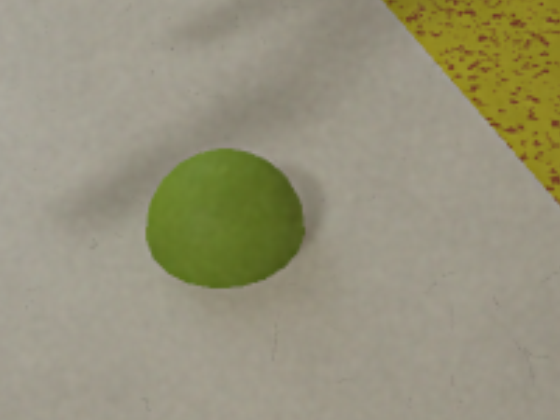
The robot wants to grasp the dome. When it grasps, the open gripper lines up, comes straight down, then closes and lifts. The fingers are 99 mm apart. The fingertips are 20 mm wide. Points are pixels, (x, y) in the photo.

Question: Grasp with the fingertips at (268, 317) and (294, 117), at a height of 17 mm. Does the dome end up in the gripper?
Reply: No.
